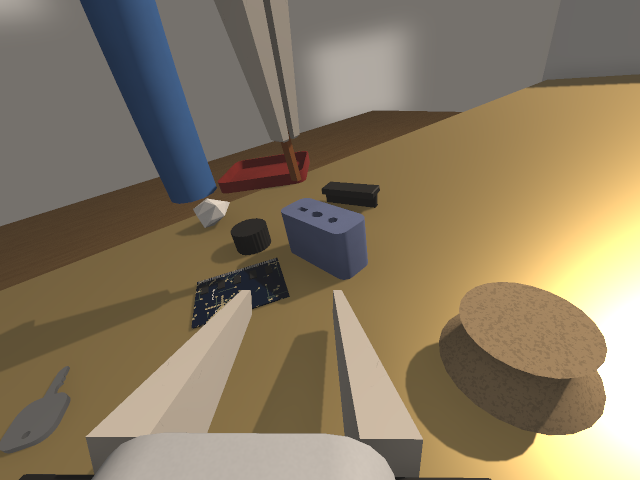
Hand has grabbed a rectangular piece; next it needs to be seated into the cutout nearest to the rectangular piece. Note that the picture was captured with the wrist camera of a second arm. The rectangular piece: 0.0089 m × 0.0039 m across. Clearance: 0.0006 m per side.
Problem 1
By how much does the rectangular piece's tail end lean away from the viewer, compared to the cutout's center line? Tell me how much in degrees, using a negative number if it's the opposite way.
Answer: 5
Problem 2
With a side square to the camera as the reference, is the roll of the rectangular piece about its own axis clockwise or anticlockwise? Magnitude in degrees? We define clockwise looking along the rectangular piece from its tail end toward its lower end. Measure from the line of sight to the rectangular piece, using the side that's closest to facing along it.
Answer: Hard to tell from this view: probably between 23° anticlockwise and 66° anticlockwise. I'd look again from closer, or from another side.
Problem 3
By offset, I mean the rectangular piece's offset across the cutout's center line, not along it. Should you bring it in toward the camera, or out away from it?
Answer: Out away from it
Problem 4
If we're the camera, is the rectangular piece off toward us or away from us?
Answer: toward us
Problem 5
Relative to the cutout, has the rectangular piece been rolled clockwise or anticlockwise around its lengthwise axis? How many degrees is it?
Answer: Can't tell exactly from this view: probably between 10° clockwise and 33° anticlockwise. I'd look again from closer, or from another side.
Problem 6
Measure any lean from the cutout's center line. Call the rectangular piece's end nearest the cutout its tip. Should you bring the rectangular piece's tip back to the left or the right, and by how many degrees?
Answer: The left, 4°
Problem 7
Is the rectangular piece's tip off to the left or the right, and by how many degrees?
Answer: The right, 4°
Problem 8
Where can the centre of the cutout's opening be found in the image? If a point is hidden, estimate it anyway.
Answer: (302, 209)
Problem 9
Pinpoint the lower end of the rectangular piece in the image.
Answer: (296, 180)
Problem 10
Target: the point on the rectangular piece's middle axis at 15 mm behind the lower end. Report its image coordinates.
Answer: (291, 161)
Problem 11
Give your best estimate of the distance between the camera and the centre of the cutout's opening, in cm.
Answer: 24.3 cm
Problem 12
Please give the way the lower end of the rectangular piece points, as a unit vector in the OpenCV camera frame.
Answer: [0.24, 0.87, 0.43]
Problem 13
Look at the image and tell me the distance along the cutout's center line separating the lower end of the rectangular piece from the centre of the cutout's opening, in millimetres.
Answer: 29
